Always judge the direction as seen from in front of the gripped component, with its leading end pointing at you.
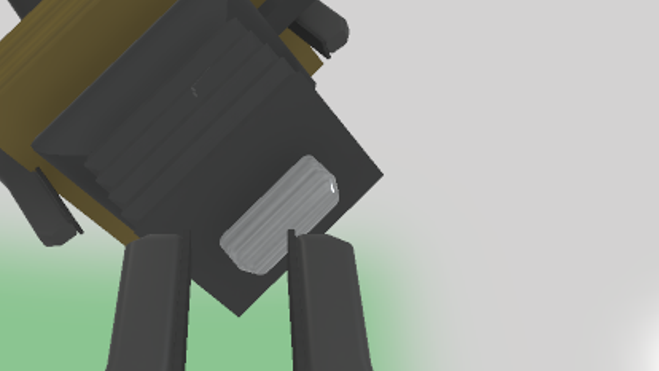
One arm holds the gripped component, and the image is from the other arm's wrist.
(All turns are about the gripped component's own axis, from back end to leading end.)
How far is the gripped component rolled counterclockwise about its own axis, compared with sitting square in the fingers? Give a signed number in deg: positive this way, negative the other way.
+12.1
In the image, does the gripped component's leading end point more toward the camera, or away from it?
Toward
